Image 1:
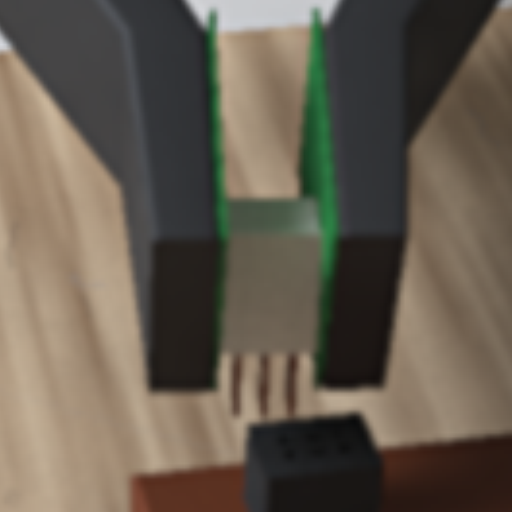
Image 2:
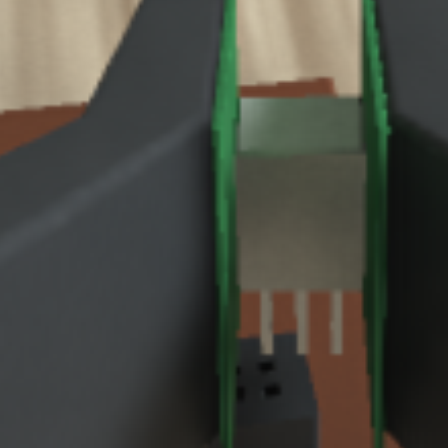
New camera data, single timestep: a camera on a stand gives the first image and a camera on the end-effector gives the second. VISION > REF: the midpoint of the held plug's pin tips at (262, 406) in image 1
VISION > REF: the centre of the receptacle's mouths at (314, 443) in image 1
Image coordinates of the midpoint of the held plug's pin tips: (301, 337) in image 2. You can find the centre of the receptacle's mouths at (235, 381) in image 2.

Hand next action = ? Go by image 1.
Turn the held plug 9° anticlockwise, as seen from its top. Shift the held plug 5.0 mm to the right and 0.7 mm away from the viewer. Then push it straight in.
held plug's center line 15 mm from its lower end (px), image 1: (268, 267)
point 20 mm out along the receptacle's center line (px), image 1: (324, 260)
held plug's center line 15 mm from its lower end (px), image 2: (300, 184)
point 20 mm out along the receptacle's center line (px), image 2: (226, 180)
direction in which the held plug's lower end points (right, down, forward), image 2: [0.00, 0.73, 0.68]
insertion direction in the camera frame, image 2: [0.00, 0.73, 0.68]
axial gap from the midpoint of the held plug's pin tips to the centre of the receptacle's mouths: 4.5 mm
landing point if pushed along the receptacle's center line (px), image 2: (302, 379)
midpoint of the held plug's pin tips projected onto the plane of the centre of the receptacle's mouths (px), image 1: (260, 445)
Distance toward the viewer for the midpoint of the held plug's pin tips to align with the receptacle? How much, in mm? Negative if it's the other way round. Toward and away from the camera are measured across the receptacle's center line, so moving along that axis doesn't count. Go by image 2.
0.1
